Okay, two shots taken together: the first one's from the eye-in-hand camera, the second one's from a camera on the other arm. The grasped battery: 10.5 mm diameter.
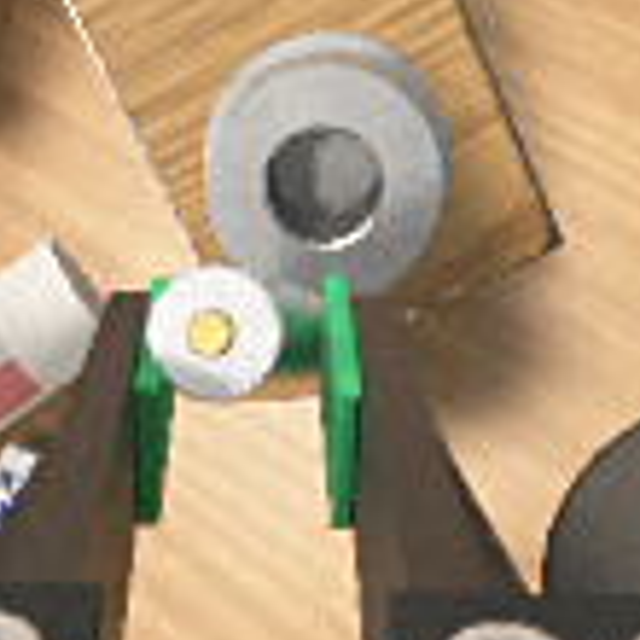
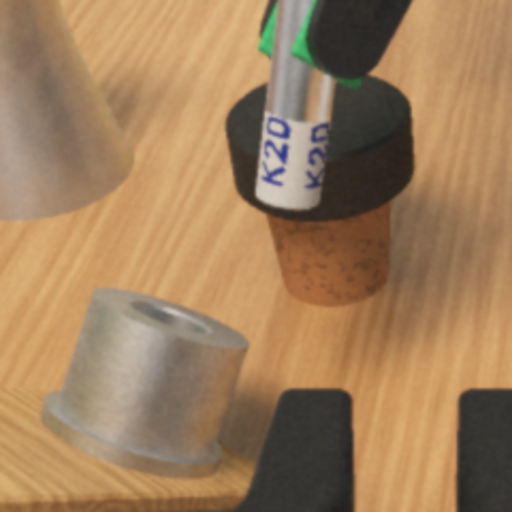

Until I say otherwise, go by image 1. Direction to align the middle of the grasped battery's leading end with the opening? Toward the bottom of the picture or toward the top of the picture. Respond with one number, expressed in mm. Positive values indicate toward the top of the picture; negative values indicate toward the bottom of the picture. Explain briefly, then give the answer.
Tip at [307, 347], opening at [322, 188]
Gap along the axis ≈ 24.4 mm
Pushed straight in, it lands at [313, 293]
Its miss has a component of 104.8 px toward the bottom of the picture
Scale that way ≈ 8.71 px/mm
Offset = 104.8 / 8.71 = 12.0 mm
Final answer: 12.0

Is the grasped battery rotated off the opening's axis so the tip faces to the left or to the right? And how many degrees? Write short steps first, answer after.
Tip at [307, 347]
30 mm back along its center line: [249, 339]
If it were straight, that would be at [297, 440]
The difference has a component of 51.2 px to the left
At about 11.84 px/mm, that's 51.2 / 11.84 = 4.3 mm
Its rear end leans asin(4.3 / 30) = 8° that way, so its tip points to the right
Final answer: Right, 8 deg

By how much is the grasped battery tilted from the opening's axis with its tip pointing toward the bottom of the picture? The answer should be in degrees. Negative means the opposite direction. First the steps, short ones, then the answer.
Tip at [307, 347]
30 mm back along its center line: [249, 339]
If it were straight, that would be at [297, 440]
The difference has a component of 94.3 px toward the top of the picture
At about 11.43 px/mm, that's 94.3 / 11.43 = 8.3 mm
Its rear end leans asin(8.3 / 30) = 16° that way, so its tip points toward the bottom of the picture
Final answer: 16
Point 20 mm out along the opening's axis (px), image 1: [318, 221]
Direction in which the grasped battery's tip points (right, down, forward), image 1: [0.24, -0.12, 0.96]
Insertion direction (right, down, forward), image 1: [0.11, -0.40, 0.91]
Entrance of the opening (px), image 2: [172, 317]
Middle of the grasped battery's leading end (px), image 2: [287, 199]
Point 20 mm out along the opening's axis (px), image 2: [211, 202]
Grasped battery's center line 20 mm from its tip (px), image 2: [302, 79]
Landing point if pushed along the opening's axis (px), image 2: [239, 336]

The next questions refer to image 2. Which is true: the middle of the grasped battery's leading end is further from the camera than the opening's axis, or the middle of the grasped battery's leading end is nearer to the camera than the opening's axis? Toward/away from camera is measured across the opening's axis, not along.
Further
